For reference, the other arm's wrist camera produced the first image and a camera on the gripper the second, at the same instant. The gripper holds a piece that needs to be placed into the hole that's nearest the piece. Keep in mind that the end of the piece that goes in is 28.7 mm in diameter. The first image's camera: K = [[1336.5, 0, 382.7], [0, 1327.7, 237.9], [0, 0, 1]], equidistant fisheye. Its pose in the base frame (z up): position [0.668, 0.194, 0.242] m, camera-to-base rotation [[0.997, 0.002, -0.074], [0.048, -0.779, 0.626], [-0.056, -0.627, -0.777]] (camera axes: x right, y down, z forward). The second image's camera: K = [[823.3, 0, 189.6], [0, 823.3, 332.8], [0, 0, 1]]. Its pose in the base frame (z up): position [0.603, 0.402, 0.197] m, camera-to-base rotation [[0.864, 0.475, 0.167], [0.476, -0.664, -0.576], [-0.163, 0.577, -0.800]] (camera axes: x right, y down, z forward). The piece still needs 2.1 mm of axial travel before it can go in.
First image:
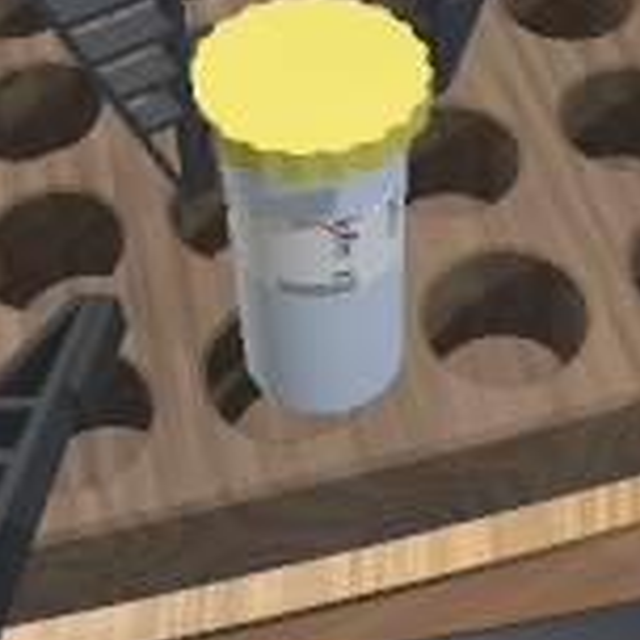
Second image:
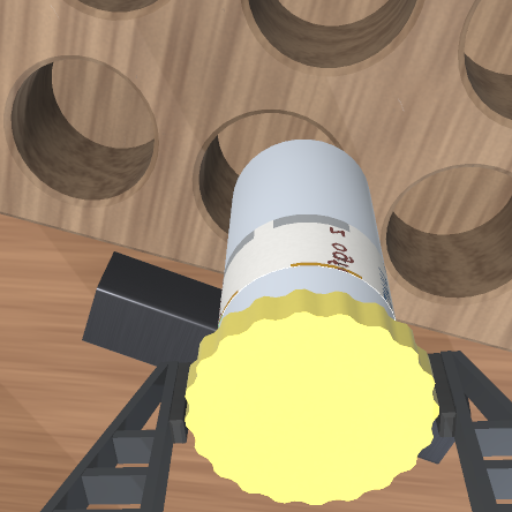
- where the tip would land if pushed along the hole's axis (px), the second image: (301, 197)
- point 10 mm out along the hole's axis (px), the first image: (282, 333)

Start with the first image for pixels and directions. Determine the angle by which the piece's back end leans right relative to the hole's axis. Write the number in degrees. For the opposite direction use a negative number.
4
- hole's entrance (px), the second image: (271, 187)
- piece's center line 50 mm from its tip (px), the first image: (313, 161)
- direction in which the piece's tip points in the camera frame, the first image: [0.00, 0.66, 0.75]
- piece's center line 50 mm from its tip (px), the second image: (306, 338)
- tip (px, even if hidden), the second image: (300, 202)
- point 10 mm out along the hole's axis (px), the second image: (267, 208)

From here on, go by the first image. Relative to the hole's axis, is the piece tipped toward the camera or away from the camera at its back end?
away

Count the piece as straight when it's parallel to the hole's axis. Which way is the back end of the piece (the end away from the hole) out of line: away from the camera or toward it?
Away from the camera
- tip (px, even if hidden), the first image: (323, 352)
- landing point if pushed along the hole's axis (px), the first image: (324, 358)

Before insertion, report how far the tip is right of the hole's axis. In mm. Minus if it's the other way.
6.8

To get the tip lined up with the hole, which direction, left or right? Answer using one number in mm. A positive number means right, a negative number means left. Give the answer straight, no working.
-6.8
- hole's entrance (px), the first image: (288, 364)
